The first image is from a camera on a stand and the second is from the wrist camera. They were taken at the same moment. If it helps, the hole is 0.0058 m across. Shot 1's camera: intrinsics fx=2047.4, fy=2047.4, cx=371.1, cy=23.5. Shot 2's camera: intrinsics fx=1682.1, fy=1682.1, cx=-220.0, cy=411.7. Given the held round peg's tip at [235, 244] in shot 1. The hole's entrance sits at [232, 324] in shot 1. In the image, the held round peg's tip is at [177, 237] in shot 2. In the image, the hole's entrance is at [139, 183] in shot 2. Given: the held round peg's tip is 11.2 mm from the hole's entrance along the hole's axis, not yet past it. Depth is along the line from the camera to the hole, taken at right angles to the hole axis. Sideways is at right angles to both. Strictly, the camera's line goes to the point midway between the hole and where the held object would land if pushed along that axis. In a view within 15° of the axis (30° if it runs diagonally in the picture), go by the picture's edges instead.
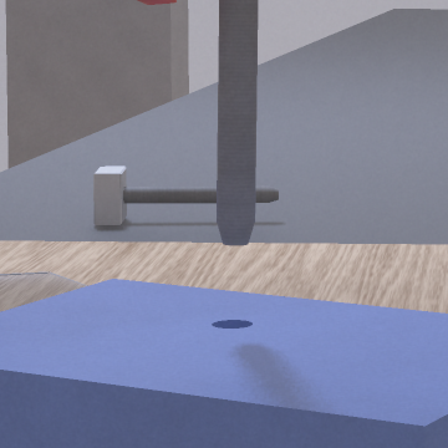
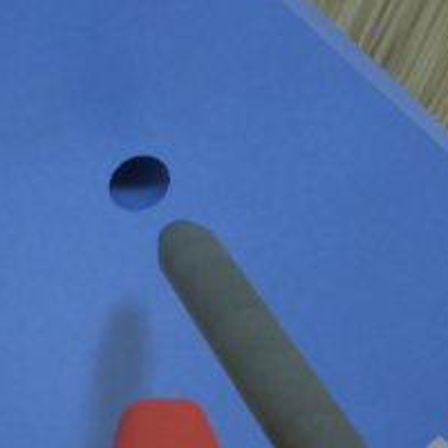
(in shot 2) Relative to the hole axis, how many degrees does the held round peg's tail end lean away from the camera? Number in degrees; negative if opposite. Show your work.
If it were straight, the held round peg would be seen about 32° from end-on
It's seen about 32° from end-on
Its tail end leans 32 - 32 = 0°
Final answer: 0
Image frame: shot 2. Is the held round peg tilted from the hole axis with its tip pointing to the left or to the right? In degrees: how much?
2° left
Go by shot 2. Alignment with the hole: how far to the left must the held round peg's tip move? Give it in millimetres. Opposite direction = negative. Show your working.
Tip at [177, 237], hole at [139, 183]
Gap along the axis ≈ 11.2 mm
Pushed straight in, it lands at [145, 181]
Its miss has a component of 6.7 px to the right
Scale that way ≈ 11.12 px/mm
Offset = 6.7 / 11.12 = 0.6 mm
Final answer: 0.6
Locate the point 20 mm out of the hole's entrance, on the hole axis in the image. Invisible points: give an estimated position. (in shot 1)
[231, 182]
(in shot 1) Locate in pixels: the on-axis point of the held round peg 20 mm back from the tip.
[237, 100]
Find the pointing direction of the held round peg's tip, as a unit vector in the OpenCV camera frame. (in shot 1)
[-0.02, 1.00, 0.03]
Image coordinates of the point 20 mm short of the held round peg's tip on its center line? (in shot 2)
[254, 350]
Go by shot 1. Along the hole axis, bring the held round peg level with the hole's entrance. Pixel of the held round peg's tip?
[236, 323]
